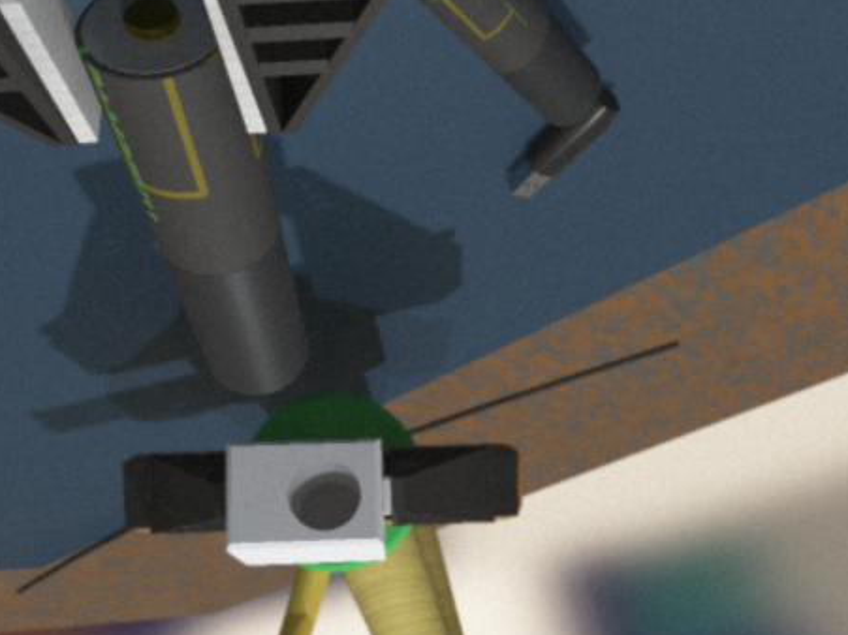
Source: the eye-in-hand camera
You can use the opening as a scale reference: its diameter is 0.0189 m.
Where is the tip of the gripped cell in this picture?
[258, 354]
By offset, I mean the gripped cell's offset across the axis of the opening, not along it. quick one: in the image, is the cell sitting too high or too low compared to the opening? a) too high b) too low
a
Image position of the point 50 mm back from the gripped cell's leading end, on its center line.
[187, 130]
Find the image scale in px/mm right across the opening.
3.9
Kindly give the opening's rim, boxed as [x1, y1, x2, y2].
[288, 460, 360, 530]
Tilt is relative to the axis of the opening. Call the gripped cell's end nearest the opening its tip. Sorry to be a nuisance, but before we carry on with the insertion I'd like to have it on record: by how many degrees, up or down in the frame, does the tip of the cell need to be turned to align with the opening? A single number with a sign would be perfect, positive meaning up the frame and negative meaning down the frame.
+15°
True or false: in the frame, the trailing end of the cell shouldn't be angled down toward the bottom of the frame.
False
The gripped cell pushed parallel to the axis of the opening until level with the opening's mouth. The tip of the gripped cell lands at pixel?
[301, 449]
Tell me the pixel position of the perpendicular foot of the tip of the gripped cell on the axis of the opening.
[291, 418]
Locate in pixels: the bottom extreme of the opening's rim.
[323, 530]
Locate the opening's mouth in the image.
[324, 495]
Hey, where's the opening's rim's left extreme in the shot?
[287, 494]
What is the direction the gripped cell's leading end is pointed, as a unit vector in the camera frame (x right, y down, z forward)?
[-0.01, 0.43, 0.90]
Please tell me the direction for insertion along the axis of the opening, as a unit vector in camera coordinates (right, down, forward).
[-0.06, 0.19, 0.98]
